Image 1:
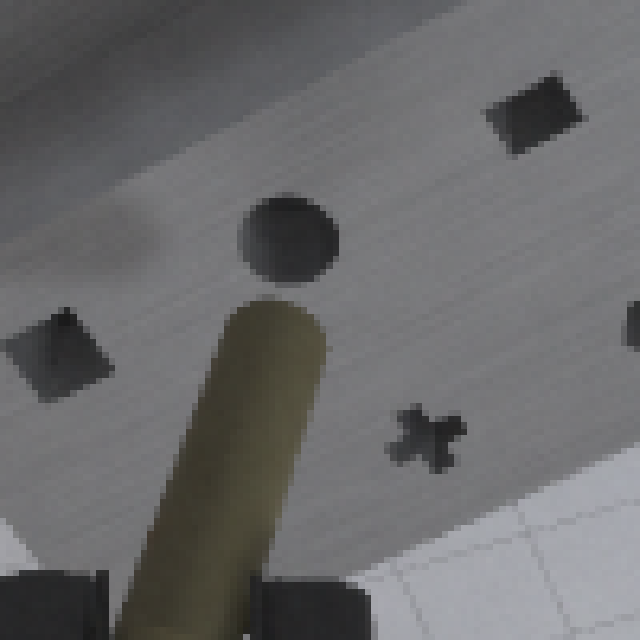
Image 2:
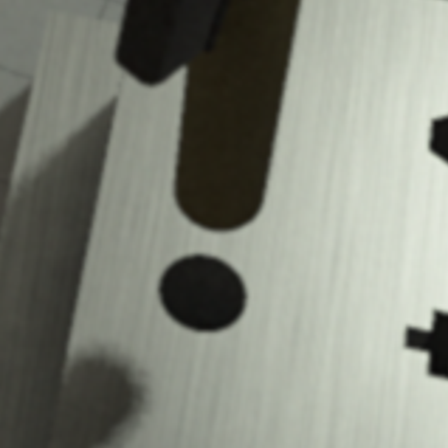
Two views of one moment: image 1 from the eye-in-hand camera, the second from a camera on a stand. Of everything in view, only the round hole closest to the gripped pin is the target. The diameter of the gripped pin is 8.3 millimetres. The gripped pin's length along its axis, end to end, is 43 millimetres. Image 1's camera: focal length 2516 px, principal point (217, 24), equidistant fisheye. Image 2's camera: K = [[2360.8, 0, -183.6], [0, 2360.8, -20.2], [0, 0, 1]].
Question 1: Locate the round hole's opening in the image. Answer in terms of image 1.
(288, 241)
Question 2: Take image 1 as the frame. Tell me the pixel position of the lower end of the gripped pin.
(277, 336)
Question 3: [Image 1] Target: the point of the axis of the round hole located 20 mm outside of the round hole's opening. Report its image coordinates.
(276, 370)
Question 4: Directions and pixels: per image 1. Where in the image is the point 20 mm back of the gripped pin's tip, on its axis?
(229, 482)
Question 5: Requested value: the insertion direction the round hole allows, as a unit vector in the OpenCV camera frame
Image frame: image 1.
[0.07, -0.42, 0.90]
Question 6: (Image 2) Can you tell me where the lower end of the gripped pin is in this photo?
(218, 196)
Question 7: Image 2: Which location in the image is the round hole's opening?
(202, 293)
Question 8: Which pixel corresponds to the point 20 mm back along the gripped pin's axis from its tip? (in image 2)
(233, 92)
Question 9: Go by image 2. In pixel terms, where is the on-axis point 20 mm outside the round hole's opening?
(233, 188)
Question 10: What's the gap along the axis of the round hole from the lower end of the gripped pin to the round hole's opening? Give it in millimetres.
17.1 mm
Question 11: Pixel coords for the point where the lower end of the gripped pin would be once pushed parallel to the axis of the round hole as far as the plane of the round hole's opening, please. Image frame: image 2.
(192, 285)
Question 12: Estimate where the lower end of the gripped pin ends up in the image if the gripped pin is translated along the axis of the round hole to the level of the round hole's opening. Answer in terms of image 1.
(287, 228)
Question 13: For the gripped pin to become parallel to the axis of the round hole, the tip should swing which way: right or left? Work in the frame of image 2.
Left
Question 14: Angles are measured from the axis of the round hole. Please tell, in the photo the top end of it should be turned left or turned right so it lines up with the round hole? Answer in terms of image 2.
right
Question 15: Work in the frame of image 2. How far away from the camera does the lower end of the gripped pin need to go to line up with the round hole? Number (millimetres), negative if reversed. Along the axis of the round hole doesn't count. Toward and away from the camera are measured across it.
-0.5
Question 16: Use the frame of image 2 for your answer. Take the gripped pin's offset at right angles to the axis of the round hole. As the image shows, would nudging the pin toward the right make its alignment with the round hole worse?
No
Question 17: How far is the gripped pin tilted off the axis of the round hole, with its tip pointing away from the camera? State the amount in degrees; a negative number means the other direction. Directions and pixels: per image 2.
6.0
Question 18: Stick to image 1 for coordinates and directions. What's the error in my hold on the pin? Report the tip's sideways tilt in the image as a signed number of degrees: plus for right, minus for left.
6.8°
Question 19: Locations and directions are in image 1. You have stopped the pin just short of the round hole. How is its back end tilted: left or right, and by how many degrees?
Left, 6.8°
